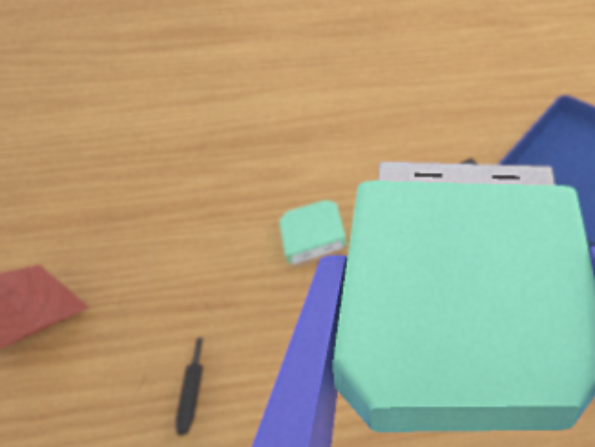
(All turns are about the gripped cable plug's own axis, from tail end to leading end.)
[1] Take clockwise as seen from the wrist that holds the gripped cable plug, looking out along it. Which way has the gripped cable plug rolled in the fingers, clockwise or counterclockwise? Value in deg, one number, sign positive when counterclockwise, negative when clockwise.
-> -6
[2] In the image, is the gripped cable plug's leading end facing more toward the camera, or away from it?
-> away
